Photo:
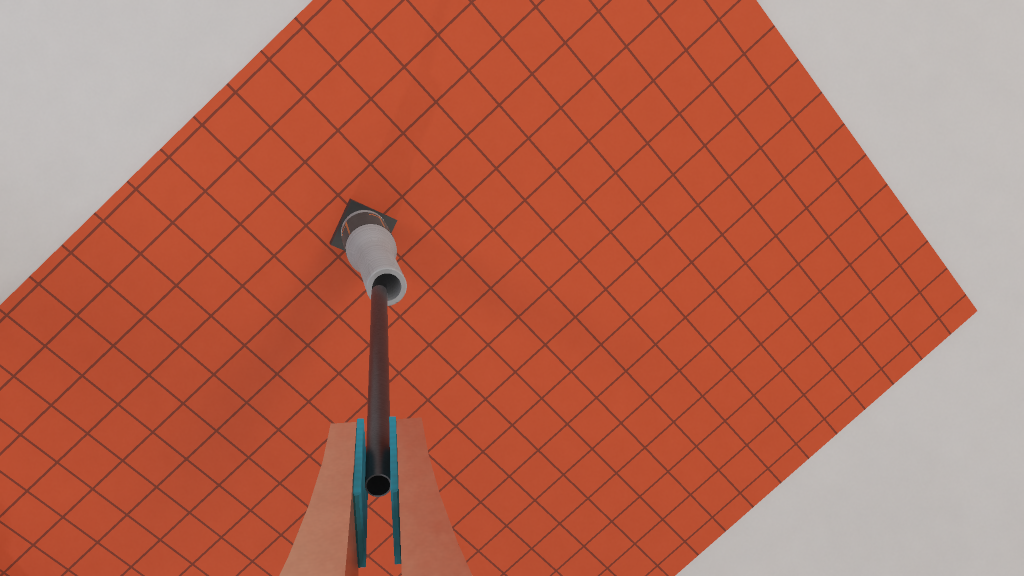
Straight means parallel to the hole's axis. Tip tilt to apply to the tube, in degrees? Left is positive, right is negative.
+6°

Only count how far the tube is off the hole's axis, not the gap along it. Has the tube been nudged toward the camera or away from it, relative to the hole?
Toward it

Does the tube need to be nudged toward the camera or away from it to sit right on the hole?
Away from it

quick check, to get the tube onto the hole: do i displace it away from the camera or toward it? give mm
away from the camera, 1 mm

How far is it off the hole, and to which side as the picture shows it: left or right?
3 mm to the left
